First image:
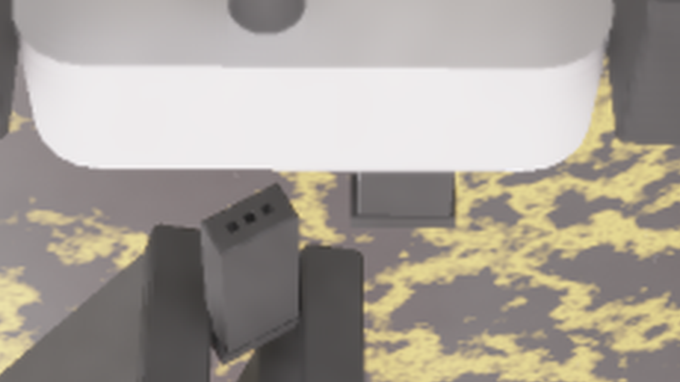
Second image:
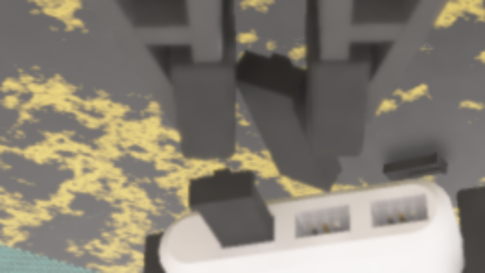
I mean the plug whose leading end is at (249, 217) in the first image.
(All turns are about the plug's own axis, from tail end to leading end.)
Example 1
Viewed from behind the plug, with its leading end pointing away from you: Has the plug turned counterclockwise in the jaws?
No
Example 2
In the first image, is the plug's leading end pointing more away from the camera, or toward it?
Toward
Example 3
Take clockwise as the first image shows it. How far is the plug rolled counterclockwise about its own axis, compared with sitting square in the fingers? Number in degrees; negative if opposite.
31
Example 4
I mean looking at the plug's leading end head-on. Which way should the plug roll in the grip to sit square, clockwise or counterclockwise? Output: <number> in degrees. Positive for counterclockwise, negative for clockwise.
-31
